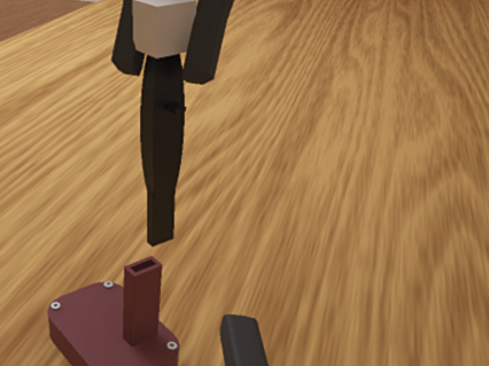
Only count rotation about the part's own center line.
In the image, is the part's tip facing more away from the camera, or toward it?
away
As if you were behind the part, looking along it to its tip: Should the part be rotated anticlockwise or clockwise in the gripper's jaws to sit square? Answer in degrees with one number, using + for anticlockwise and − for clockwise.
+31.3
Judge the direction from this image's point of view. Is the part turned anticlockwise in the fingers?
no
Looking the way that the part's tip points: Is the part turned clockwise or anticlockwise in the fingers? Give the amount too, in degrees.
clockwise, 31.3 deg
